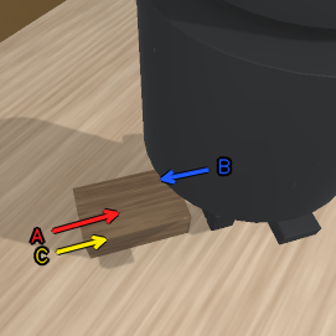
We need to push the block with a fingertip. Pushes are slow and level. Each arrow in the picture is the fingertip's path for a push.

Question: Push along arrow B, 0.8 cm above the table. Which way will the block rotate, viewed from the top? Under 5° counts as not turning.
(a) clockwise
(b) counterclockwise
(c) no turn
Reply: b
